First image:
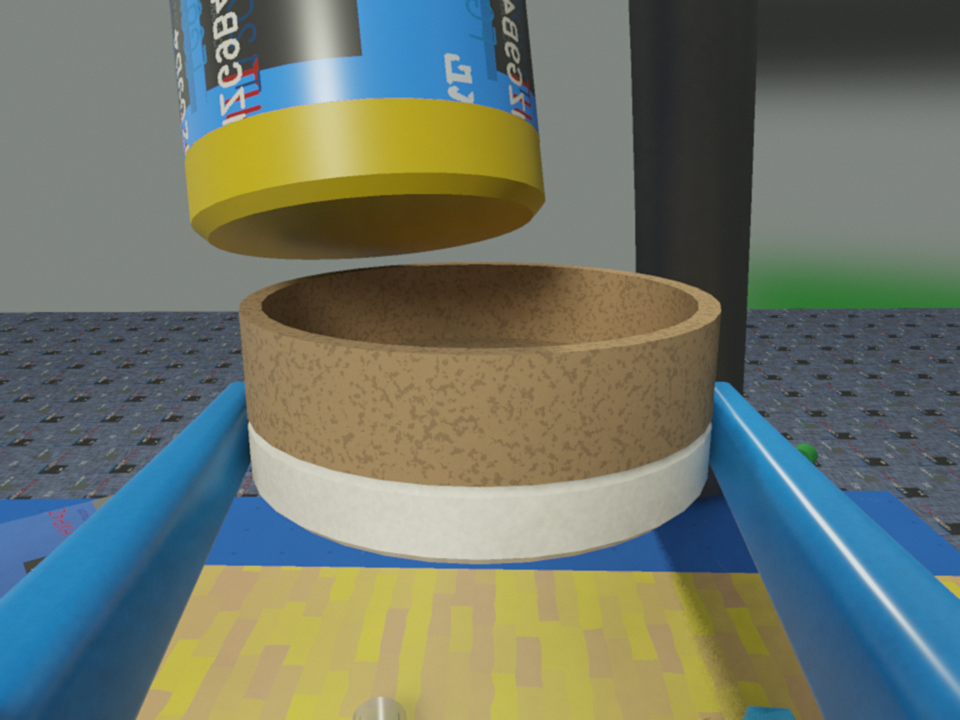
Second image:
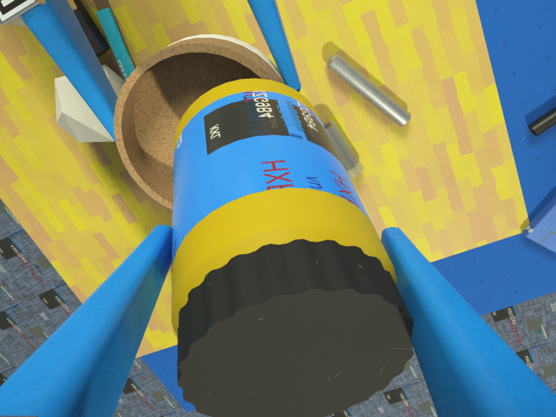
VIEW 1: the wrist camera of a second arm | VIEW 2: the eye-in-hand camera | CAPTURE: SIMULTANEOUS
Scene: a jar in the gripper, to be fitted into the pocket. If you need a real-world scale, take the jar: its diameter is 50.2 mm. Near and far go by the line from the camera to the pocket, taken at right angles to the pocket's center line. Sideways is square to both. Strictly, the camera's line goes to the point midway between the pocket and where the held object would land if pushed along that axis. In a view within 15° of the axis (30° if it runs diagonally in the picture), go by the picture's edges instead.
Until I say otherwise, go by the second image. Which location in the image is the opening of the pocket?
[204, 139]
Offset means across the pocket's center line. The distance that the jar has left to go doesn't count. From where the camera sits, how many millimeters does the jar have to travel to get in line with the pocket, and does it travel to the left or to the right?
15.2 mm, to the left
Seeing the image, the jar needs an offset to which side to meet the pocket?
The left
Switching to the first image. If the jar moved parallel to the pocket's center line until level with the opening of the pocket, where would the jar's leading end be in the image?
[376, 286]
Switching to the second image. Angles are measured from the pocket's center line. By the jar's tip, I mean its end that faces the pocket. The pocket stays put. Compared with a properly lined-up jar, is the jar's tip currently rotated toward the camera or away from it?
The tip is rotated 6° toward the camera.
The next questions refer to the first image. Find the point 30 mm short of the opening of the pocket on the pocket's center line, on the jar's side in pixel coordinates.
[479, 66]
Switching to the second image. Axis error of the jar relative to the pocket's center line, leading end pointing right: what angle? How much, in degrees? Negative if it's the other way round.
-16
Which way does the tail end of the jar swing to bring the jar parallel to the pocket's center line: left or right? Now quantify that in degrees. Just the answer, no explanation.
Left, 16°
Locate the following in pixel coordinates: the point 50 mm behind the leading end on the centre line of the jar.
[273, 251]
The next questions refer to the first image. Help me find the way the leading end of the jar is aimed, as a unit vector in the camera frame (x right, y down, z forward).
[0.10, 1.00, -0.01]
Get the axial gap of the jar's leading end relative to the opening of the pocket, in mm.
7.9 mm
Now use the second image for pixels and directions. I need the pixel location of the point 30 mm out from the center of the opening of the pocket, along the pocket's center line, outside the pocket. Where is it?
[185, 172]
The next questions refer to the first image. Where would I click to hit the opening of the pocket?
[479, 295]
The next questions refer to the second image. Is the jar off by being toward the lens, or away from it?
Toward the lens, 7.2 mm.
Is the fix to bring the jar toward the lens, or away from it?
Away from the lens, 7.2 mm.
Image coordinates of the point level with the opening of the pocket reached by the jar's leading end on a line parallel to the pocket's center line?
[252, 139]
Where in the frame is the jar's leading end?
[249, 147]
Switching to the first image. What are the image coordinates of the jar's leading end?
[375, 232]
